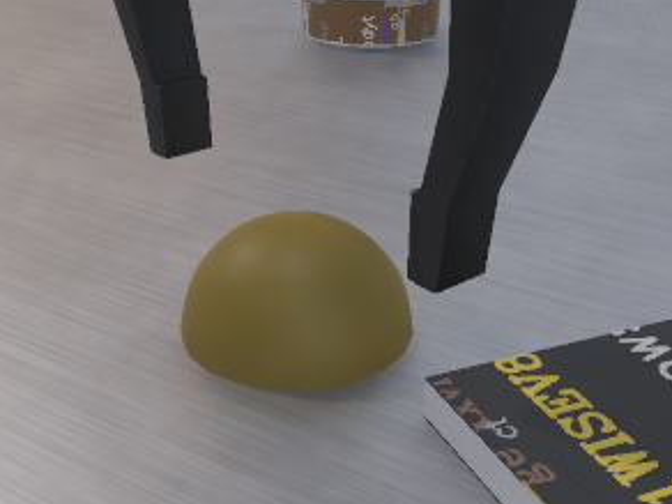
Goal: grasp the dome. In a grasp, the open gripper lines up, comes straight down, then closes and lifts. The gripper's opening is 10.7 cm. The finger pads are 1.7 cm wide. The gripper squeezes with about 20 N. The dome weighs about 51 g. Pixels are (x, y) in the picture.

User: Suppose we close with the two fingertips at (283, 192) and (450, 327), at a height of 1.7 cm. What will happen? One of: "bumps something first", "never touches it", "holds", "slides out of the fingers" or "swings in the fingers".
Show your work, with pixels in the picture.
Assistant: Way in: clear.
The fingers overlap it by 1.4 cm from their tips.
They meet a corner or a slope.
That's too steep for friction to hold.
Answer: slides out of the fingers
